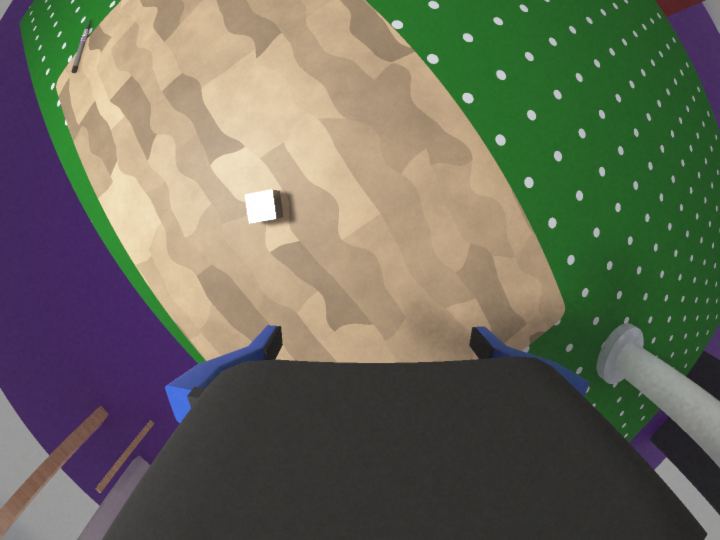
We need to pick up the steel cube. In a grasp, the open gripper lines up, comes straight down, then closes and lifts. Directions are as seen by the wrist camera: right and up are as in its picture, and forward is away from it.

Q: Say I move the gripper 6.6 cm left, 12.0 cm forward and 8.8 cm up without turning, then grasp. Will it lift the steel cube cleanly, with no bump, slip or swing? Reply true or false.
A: true

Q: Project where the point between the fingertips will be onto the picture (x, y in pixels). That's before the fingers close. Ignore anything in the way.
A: (294, 205)
